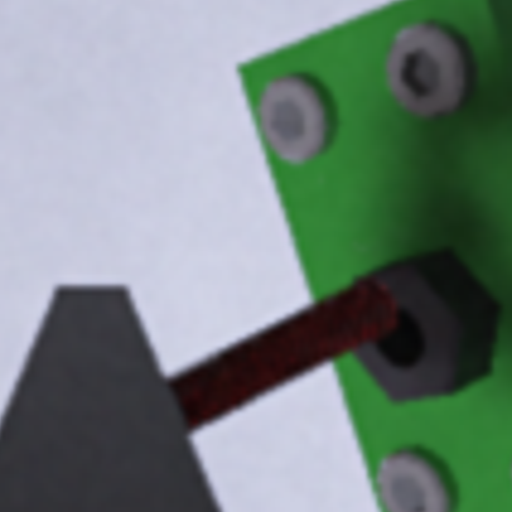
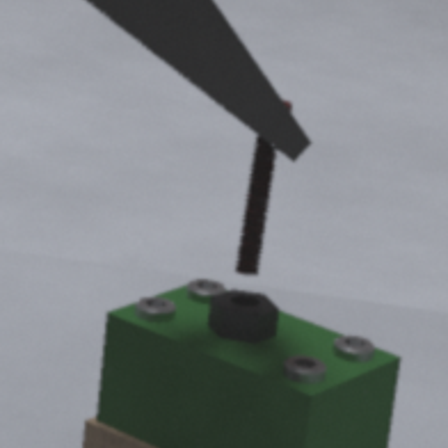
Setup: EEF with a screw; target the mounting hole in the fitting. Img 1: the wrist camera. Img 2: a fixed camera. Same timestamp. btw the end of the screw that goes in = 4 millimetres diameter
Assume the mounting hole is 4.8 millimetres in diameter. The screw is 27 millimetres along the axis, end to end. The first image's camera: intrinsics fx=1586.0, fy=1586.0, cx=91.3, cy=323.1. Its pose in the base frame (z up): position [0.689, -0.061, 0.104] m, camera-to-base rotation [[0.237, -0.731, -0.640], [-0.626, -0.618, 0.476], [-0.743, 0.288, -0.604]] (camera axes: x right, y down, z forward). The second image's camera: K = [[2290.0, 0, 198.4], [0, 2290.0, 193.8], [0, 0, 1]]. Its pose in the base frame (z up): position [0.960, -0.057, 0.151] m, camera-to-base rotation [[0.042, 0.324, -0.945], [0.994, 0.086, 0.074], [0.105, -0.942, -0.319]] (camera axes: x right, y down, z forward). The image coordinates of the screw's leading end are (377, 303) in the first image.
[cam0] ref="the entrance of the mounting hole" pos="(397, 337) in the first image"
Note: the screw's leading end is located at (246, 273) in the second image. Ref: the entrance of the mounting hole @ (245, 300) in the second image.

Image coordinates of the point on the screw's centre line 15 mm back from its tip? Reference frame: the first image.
(201, 394)

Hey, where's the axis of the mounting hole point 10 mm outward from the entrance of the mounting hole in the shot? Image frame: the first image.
(305, 380)

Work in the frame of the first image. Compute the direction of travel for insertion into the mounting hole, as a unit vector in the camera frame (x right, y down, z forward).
[0.74, -0.29, 0.60]

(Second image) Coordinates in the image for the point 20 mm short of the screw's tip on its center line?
(266, 147)

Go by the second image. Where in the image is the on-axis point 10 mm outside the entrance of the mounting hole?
(252, 242)

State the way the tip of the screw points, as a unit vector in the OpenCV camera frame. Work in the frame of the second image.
[-0.15, 0.98, 0.15]

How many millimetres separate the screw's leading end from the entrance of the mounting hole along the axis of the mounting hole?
7 mm

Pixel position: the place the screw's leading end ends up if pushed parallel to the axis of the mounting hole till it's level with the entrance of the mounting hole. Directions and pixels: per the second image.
(241, 316)

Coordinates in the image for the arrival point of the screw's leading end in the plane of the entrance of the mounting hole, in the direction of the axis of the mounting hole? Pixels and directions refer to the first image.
(445, 273)

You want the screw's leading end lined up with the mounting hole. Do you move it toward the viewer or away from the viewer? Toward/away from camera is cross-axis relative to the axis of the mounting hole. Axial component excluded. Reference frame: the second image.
away

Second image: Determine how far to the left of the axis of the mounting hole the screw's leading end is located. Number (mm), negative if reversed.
0

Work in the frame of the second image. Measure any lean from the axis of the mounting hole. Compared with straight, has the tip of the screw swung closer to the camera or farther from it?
closer

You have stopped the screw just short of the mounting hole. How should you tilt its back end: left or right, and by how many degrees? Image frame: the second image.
Left, 2°
